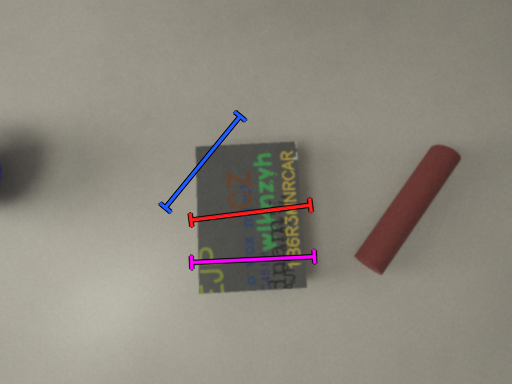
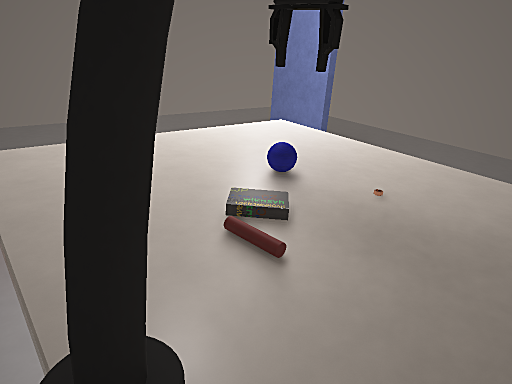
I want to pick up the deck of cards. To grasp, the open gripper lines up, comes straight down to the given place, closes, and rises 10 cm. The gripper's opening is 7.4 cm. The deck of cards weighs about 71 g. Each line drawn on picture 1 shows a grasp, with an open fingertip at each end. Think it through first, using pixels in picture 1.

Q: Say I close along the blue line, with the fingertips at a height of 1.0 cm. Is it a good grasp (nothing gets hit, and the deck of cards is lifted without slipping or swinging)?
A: Open fingertips: (165, 207) and (240, 116)
Way in: clear.
The fingers overlap it by 0.8 cm from their tips.
They meet a corner or a slope.
That's too steep for friction to hold.
Answer: No.
